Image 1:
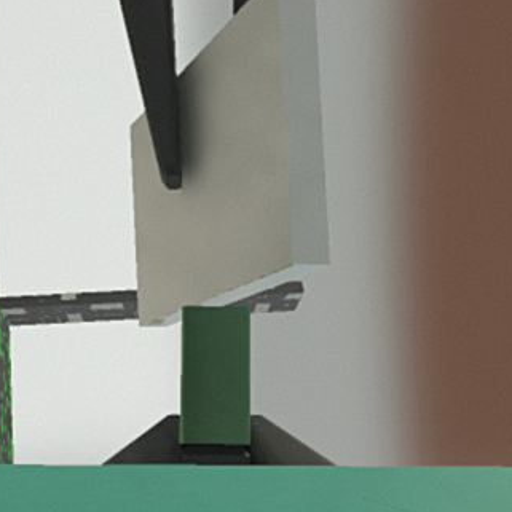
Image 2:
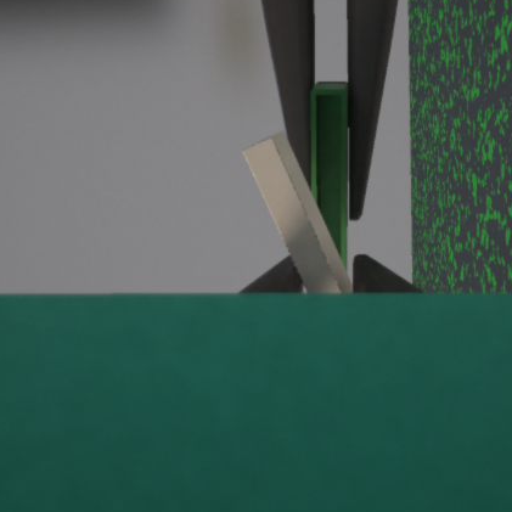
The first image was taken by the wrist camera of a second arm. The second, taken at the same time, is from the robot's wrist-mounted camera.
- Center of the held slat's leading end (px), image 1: [216, 302]
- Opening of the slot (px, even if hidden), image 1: [217, 361]
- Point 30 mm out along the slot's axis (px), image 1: [218, 191]
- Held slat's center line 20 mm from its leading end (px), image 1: [211, 189]
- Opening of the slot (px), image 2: [328, 224]
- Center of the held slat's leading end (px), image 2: [327, 259]
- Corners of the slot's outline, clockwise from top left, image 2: [315, 94], [341, 94], [340, 341], [317, 341]
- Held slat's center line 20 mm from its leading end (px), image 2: [328, 278]
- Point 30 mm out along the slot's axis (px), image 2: [323, 262]
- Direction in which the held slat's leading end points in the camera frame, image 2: [-0.01, -0.17, 0.98]
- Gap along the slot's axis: 12 mm
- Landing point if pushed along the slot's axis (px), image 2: [329, 245]
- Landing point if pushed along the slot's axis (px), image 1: [216, 367]

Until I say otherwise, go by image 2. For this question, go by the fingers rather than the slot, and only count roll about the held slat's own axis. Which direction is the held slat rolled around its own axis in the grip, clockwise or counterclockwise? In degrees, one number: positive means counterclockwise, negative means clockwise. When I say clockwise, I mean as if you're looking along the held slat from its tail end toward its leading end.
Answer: 23.9

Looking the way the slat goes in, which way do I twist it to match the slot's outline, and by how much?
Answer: Clockwise, 23.7°

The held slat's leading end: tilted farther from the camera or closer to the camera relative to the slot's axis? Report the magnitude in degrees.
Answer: 7.5° farther

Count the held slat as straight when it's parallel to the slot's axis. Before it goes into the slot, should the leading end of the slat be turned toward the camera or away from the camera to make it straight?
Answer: toward

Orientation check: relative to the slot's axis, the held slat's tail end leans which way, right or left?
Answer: Right

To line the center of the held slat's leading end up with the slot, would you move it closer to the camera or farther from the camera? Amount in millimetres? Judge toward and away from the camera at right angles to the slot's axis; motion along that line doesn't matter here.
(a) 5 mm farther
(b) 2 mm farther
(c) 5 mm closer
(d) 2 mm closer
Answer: c

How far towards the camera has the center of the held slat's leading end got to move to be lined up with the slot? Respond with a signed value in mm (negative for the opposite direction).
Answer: 5

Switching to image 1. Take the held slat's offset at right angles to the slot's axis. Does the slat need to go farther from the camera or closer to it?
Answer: Closer to the camera, by 6 mm.

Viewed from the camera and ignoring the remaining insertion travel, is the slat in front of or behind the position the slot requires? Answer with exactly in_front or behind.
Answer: behind
